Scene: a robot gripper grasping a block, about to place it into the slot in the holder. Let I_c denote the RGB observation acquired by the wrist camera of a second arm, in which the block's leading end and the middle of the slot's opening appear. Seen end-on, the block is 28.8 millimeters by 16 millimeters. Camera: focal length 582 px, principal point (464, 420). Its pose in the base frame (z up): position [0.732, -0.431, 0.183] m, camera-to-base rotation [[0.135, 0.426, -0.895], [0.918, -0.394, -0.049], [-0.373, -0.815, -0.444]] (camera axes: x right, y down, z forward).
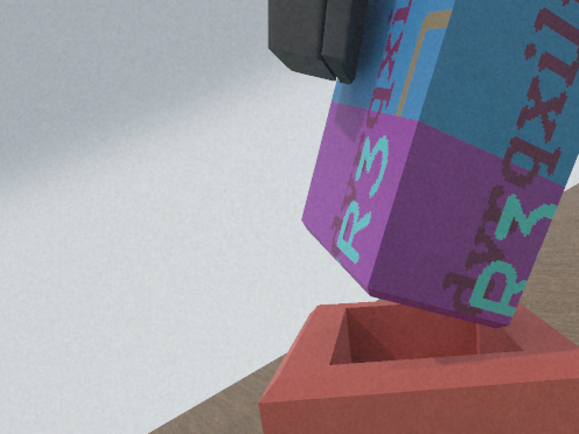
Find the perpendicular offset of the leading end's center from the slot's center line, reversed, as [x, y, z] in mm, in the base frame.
[-5.4, 2.5, -1.4]

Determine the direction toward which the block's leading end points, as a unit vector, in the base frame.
[0.01, -0.68, -0.73]

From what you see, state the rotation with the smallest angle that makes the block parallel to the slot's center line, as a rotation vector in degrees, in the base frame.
[22, -3, 3]

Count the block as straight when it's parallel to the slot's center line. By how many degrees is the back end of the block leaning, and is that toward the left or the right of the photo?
22°, toward the right.

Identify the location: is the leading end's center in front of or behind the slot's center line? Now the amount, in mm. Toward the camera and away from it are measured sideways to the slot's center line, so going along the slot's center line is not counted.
5.5 mm in front

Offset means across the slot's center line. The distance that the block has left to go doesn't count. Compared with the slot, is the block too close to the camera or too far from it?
Too close

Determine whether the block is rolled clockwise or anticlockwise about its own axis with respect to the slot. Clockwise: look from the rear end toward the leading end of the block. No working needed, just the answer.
Anticlockwise

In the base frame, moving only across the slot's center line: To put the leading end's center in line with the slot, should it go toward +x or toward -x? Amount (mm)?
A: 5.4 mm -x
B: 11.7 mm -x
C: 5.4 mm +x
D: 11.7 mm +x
A

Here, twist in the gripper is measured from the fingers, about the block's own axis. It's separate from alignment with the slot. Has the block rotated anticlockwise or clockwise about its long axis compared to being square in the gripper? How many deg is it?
24 deg anticlockwise

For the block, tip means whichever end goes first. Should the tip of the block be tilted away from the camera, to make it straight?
No

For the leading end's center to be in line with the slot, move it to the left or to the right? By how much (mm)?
2.7 mm right

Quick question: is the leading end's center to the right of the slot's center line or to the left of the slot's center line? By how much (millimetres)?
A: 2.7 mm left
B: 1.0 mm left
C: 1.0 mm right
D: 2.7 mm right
A

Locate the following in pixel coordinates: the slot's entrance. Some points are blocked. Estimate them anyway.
(418, 325)

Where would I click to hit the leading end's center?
(392, 274)

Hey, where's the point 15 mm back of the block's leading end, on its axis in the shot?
(435, 141)

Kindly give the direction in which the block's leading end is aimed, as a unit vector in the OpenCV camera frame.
[-0.35, 0.87, 0.35]

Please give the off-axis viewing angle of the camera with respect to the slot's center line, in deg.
78

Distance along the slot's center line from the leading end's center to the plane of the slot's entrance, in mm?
7.3 mm

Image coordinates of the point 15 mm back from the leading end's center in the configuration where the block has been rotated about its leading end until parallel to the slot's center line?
(380, 131)

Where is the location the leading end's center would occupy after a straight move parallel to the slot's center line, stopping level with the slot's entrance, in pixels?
(397, 336)
